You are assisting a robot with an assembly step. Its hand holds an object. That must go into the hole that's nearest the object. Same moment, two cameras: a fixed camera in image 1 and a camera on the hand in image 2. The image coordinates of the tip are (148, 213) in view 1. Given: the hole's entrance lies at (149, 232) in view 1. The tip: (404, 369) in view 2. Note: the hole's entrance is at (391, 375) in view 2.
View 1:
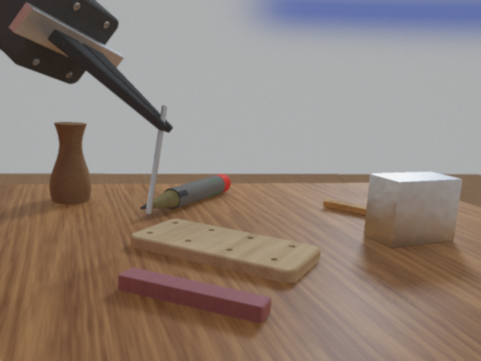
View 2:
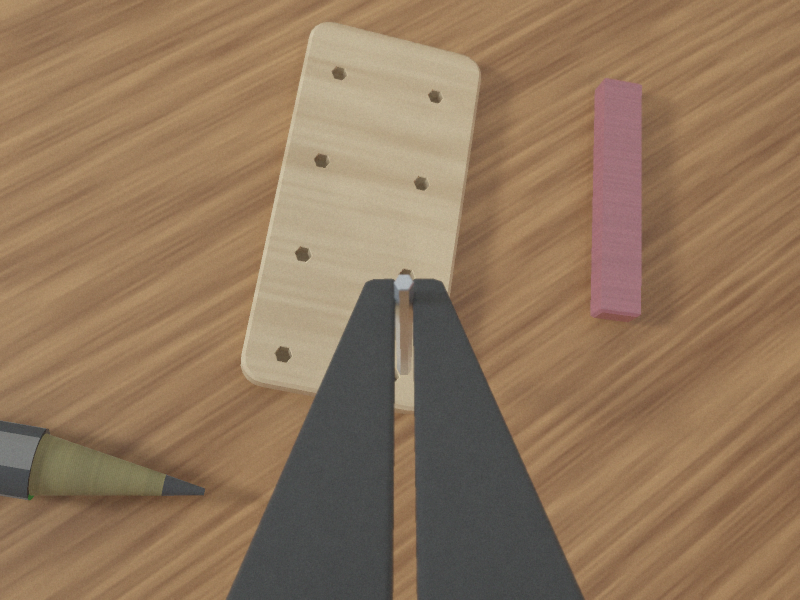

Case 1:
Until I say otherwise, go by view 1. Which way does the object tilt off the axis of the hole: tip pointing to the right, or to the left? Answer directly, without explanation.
left
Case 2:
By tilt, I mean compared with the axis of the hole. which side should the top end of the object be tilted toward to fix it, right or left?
left
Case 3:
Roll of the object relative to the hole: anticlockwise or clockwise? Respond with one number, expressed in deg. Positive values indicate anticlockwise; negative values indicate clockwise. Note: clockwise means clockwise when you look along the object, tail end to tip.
9
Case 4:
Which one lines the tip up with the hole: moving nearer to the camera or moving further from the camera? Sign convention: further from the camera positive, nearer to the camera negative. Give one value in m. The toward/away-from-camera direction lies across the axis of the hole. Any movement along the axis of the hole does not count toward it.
0.001
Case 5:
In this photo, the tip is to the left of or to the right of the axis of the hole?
left
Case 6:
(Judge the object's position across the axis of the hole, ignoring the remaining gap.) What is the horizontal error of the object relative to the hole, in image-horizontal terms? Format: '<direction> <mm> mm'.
left 1 mm
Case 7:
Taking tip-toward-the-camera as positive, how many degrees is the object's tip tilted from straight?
9 degrees
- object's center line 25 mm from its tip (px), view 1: (154, 172)
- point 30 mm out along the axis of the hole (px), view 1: (151, 184)
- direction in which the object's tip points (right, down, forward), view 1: [-0.15, 0.99, 0.00]
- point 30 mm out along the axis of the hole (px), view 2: (415, 350)
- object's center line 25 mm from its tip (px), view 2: (404, 342)
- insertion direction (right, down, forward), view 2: [-0.19, 0.27, 0.94]
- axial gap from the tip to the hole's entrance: 0.012 m
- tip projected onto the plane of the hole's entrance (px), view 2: (394, 378)
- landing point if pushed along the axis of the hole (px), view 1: (147, 232)
